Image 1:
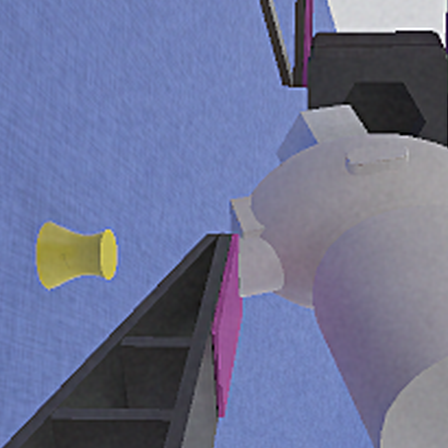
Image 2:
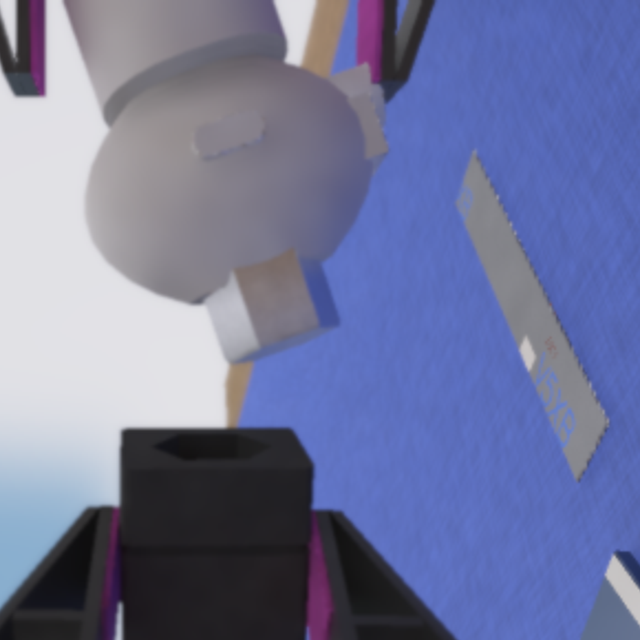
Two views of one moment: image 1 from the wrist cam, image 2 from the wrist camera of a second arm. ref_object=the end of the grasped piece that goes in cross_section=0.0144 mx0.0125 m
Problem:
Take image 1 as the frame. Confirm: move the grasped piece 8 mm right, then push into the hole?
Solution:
No. Swing the grasped piece's tail end 19° left and 17° toward the top of the picture, pivoting on its tip. Then make that move, and slide it straight in.

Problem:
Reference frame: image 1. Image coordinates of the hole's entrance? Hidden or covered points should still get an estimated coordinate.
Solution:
(379, 122)

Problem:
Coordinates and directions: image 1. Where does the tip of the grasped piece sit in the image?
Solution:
(323, 143)

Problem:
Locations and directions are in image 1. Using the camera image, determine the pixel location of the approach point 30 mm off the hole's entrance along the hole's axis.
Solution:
(383, 182)

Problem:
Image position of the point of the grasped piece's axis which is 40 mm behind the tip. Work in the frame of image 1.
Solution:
(426, 321)

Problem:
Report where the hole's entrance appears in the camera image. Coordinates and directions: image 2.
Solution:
(211, 446)

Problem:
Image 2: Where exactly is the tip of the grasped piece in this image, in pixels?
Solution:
(284, 345)

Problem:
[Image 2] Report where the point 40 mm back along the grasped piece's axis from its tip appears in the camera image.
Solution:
(171, 17)

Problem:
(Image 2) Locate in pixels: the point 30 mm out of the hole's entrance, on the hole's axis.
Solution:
(215, 184)

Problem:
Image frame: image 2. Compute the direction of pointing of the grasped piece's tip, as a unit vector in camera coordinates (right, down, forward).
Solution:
[0.33, 0.94, 0.03]

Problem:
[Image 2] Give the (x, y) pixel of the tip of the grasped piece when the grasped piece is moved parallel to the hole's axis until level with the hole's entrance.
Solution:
(280, 446)

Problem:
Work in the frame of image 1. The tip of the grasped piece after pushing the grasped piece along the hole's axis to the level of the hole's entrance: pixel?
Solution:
(325, 121)

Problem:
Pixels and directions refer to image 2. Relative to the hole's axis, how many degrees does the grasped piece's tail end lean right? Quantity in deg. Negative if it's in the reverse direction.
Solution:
-20

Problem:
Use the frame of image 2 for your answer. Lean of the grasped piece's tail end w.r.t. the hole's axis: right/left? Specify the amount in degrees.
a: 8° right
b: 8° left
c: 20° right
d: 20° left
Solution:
d
